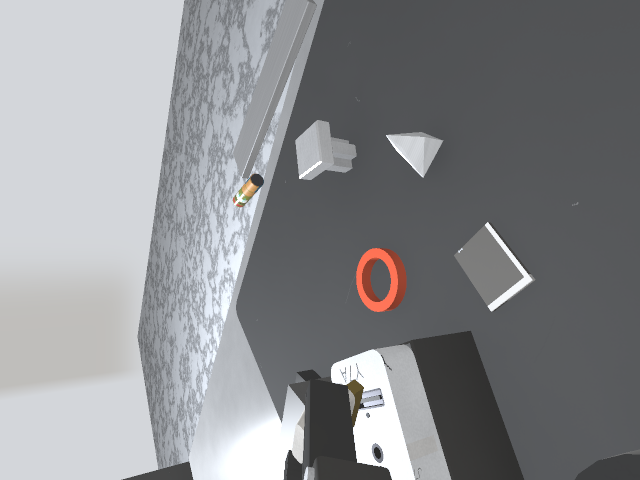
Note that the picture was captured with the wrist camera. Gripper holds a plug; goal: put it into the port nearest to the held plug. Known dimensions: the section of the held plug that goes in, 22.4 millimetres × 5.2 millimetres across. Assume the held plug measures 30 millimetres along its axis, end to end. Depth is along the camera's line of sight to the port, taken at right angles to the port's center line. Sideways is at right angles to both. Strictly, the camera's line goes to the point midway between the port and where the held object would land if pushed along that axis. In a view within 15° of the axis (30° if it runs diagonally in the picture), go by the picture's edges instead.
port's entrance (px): (364, 400)
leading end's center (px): (354, 403)
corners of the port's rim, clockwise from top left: (348, 397), (379, 389), (383, 404), (351, 410)
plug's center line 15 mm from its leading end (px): (328, 422)
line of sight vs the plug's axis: 54°
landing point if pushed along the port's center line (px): (364, 400)
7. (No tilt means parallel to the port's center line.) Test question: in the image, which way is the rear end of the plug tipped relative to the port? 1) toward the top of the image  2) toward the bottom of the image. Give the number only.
2
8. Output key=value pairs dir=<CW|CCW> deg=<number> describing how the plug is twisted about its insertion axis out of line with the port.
dir=CCW deg=39
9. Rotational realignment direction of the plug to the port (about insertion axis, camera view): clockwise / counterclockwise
clockwise
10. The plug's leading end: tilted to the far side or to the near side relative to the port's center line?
far side
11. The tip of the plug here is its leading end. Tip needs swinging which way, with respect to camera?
Toward the camera.
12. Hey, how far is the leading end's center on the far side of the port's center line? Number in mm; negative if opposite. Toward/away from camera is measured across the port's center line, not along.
0.0
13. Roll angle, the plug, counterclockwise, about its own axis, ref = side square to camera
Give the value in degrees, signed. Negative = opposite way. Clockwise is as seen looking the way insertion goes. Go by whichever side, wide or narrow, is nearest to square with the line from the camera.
26
